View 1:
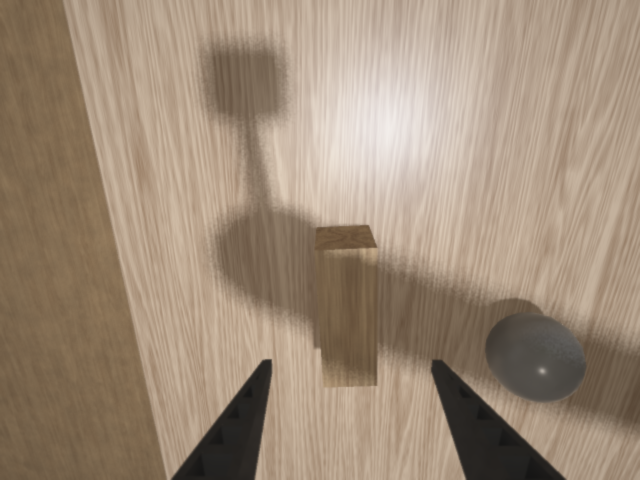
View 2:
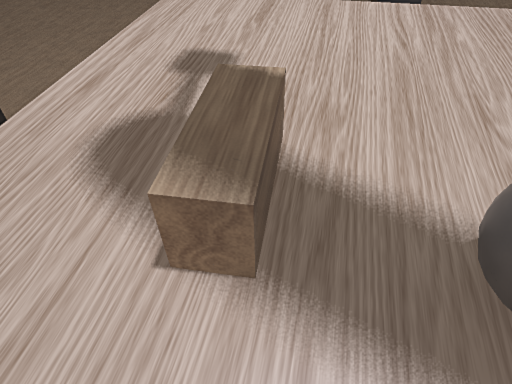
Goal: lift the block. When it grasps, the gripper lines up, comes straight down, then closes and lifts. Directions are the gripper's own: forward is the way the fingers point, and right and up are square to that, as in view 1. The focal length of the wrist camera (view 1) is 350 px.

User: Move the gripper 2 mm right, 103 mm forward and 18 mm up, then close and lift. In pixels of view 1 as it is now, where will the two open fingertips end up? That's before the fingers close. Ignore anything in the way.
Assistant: (295, 239) and (393, 238)

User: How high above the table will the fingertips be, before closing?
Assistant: 17 mm

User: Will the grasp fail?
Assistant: No.
